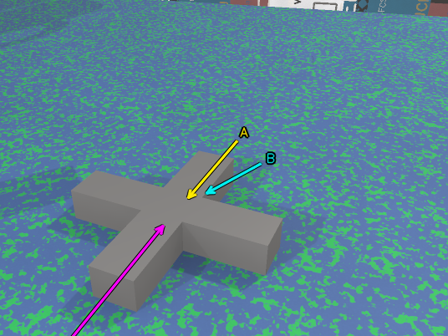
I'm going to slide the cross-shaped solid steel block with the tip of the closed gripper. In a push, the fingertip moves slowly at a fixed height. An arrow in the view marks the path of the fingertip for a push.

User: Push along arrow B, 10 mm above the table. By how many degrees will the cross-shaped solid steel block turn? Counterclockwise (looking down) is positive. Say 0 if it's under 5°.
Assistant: 7
